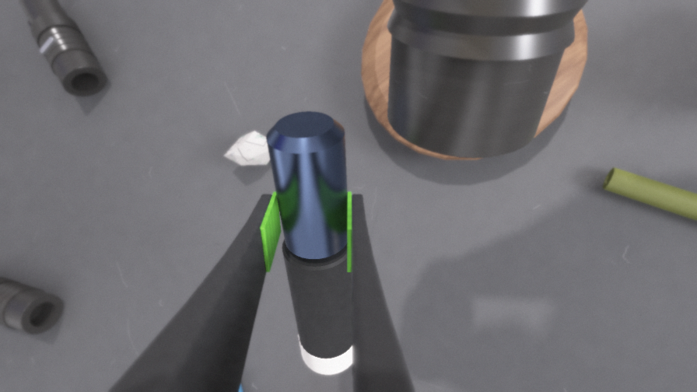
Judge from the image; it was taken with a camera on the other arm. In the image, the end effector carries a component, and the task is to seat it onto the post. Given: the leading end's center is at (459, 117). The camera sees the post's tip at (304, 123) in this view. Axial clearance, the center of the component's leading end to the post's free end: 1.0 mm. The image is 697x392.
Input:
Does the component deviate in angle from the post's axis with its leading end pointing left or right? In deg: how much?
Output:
Left, 1 degree
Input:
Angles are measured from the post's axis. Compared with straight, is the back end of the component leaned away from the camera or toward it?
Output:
Toward the camera
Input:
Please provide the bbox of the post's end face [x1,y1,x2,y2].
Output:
[275, 111, 333, 138]
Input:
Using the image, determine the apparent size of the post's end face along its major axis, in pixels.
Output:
59 px
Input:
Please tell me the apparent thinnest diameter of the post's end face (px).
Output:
26 px
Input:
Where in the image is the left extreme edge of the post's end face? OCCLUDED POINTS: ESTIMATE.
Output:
(275, 123)
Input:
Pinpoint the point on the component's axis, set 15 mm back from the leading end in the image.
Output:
(475, 33)
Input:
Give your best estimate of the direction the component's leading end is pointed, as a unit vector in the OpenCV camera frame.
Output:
[0.02, 0.76, 0.65]
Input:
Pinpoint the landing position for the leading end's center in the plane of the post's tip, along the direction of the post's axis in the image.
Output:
(458, 122)
